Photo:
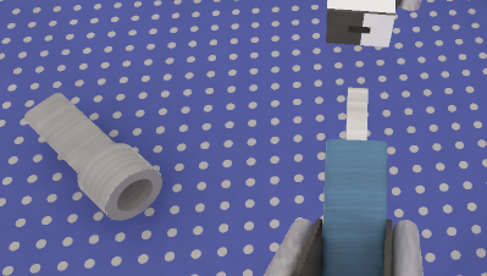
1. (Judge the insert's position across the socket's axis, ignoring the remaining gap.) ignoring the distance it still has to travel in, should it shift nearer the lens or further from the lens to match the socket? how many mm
nearer the lens, 1.9 mm

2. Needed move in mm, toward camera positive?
1.9 mm

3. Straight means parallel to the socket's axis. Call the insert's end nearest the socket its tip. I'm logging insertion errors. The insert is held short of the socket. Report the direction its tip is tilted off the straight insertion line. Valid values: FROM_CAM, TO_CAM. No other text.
TO_CAM
